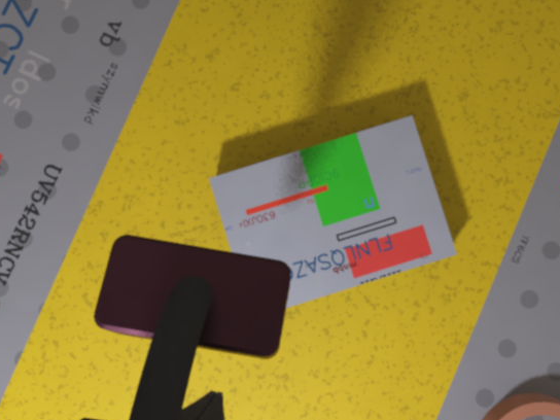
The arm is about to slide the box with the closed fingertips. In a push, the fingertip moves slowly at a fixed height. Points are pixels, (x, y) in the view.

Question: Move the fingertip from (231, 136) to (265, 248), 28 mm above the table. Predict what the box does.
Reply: It slides, and turns counterclockwise by about 30° (seen from above).
